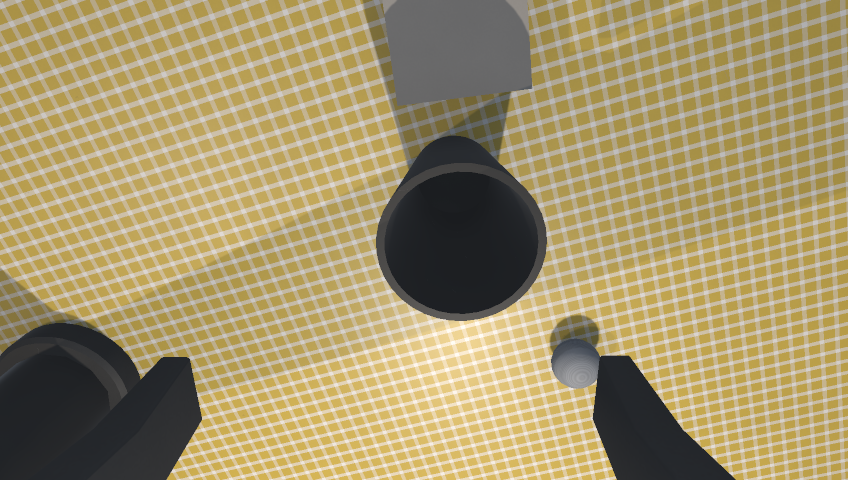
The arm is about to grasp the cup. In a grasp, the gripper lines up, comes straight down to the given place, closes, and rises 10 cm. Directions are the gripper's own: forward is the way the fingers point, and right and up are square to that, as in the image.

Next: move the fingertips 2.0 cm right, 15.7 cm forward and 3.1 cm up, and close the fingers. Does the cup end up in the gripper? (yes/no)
no

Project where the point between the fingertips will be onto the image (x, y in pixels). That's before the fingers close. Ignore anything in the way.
[459, 120]

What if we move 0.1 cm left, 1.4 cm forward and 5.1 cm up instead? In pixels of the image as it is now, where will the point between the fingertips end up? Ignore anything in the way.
[384, 140]

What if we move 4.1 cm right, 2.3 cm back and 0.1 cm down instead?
[614, 475]
